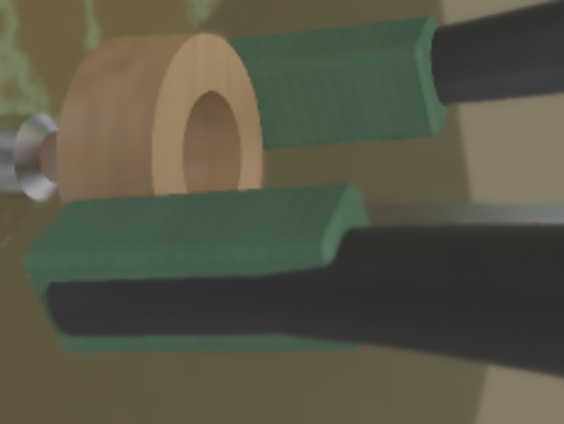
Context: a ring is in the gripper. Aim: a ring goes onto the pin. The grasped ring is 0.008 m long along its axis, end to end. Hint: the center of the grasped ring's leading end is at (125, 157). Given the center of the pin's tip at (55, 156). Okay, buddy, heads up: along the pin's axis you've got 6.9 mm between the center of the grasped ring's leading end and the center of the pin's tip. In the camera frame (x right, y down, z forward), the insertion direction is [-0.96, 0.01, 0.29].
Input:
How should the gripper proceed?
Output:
It's lined up and straight, so guide it straight on.

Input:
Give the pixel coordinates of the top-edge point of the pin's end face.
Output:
(55, 130)

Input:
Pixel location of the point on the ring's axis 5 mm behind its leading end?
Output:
(177, 157)

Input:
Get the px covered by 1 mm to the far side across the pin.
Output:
6.8

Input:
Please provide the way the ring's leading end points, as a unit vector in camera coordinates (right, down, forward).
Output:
[-0.96, 0.01, 0.29]

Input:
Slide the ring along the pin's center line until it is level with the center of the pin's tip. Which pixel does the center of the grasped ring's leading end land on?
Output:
(56, 157)

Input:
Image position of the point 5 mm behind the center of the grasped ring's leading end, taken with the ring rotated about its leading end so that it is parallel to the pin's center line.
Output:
(177, 157)

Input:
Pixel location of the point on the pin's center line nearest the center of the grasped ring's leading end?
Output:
(125, 156)
